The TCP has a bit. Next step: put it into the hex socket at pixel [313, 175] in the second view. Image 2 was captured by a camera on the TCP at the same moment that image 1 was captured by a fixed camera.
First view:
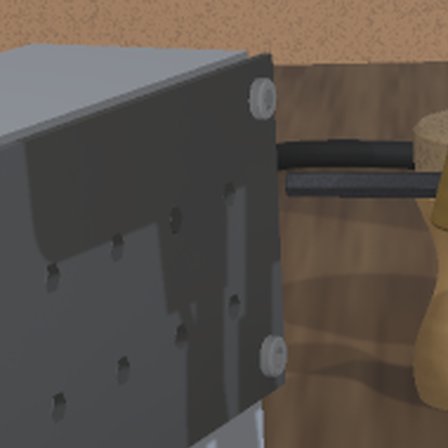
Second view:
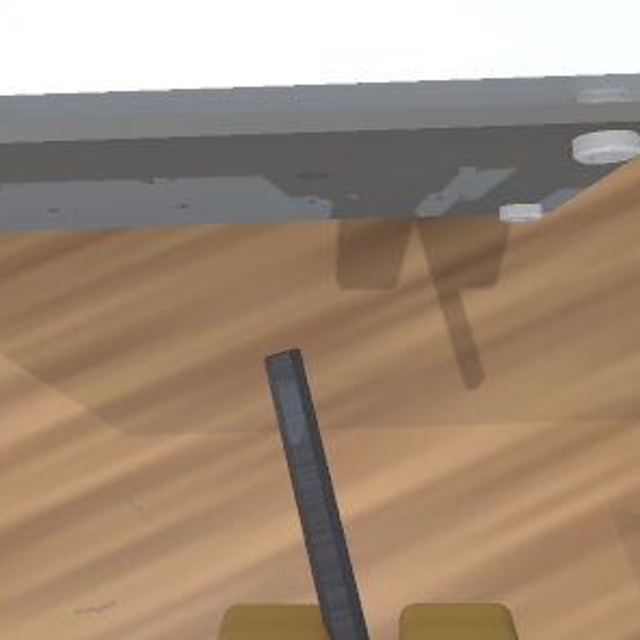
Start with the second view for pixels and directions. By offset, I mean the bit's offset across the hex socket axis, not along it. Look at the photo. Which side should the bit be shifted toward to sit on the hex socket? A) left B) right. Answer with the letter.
B
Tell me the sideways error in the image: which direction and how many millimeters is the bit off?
Left, 3 mm
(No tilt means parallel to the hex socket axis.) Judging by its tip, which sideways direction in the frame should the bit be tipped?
Right
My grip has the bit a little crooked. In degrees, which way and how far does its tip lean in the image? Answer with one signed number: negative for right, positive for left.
13°
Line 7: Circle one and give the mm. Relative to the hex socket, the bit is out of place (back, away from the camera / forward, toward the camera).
Forward, toward the camera, 6 mm
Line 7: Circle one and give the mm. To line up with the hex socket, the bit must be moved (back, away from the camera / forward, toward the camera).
Back, away from the camera, 6 mm
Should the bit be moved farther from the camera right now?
Yes
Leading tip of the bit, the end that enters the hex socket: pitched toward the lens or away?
Away
